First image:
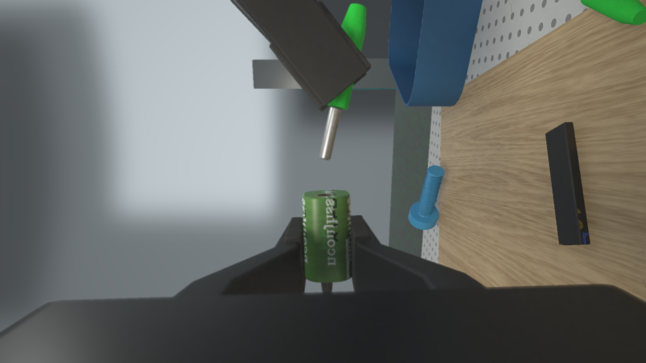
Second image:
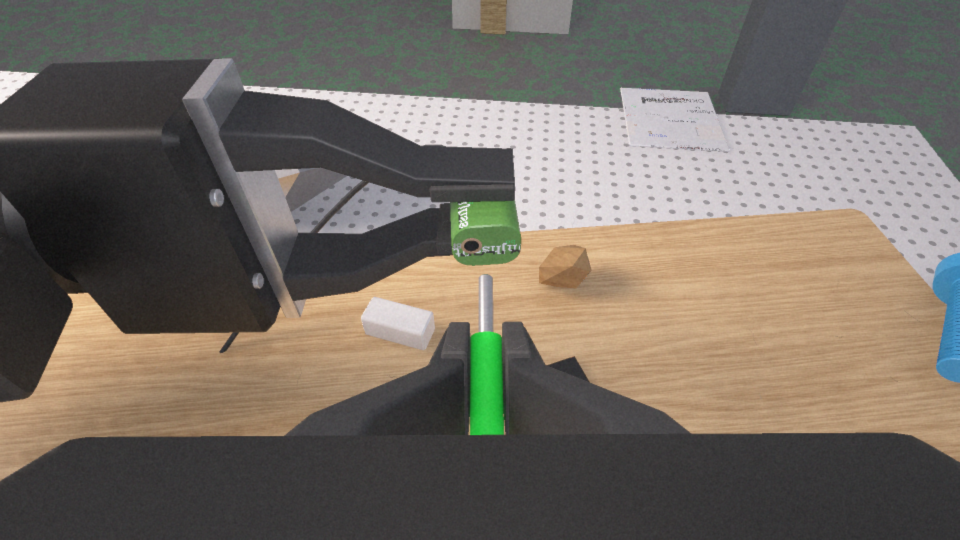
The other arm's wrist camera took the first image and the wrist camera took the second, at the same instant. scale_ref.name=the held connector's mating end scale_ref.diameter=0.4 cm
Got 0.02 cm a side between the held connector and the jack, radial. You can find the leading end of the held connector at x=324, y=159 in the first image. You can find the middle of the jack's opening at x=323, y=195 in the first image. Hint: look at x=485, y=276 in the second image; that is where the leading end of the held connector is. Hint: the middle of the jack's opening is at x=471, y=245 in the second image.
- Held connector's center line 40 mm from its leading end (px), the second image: x=486, y=423
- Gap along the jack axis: 12 mm
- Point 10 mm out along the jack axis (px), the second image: x=473, y=270

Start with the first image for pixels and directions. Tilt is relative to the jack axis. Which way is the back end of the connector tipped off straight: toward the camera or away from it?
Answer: The back end is tipped toward the camera.
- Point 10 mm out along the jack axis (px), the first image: x=322, y=165
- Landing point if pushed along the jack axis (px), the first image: x=325, y=193

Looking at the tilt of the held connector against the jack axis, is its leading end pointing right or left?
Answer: Left

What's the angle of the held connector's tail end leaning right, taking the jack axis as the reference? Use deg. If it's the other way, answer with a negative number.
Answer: 14

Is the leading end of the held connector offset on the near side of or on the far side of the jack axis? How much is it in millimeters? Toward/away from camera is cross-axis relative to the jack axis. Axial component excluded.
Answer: Far side, 3 mm
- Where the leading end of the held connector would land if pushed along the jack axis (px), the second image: x=482, y=246
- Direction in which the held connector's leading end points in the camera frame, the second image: [0.00, -0.87, 0.49]
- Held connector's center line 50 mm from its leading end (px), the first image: x=358, y=7

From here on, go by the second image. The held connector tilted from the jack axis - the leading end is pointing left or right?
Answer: Right
